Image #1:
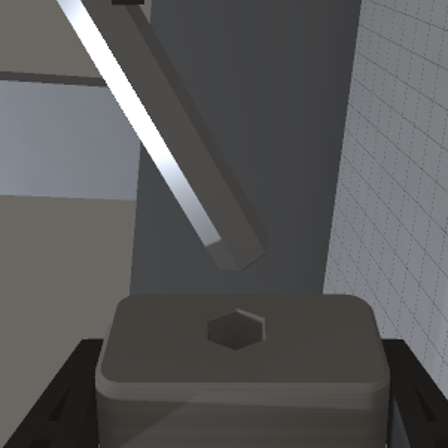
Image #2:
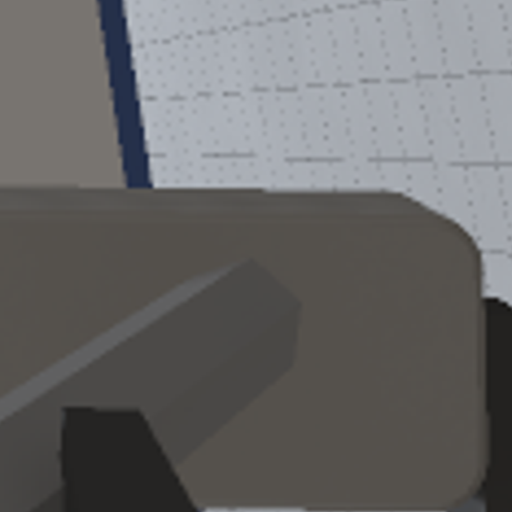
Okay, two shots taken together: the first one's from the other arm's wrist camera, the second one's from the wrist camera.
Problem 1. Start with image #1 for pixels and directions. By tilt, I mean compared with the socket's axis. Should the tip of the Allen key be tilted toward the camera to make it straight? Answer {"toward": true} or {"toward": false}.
{"toward": true}
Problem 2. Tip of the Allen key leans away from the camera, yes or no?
Yes
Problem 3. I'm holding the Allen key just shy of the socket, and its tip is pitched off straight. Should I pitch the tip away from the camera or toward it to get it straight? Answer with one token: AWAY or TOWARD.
TOWARD
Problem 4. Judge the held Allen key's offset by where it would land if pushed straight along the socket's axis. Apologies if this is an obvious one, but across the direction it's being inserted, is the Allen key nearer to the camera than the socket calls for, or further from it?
further
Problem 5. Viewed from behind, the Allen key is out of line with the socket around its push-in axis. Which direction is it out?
Clockwise
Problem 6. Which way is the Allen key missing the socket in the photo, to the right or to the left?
It's missing it to the right.
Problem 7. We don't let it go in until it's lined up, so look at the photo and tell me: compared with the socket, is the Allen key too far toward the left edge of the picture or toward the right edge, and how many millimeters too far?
Toward the right edge, 2 mm
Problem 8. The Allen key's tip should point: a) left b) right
a
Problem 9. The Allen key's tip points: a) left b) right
b
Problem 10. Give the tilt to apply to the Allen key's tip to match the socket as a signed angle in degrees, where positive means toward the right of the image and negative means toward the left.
-26°
